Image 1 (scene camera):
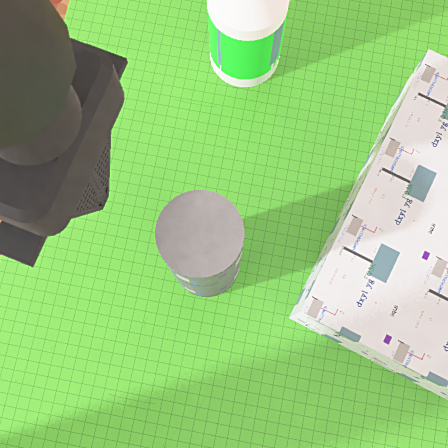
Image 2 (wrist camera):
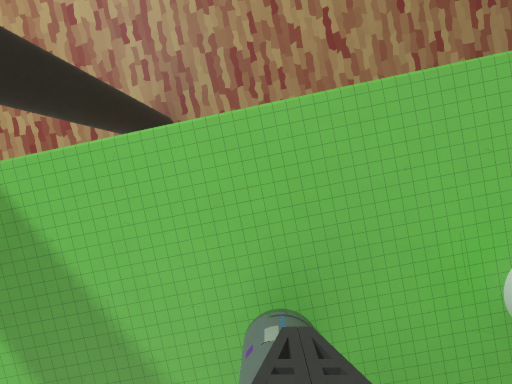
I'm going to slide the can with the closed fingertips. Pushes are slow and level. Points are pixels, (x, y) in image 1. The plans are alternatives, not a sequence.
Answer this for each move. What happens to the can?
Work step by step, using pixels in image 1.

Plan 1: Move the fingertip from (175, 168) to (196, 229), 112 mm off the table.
Center of mass: (203, 251)
The push is 112 mm up, and the edge of the base is 26 mm past the center of mass.
Tipping takes table friction over about 0.2, and most tables have more.
Answer: It starts to tip over.

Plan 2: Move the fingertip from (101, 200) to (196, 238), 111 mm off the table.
Center of mass: (203, 251)
The push is 111 mm up, and the edge of the base is 26 mm past the center of mass.
Tipping takes table friction over about 0.2, and most tables have more.
Answer: It starts to tip over.
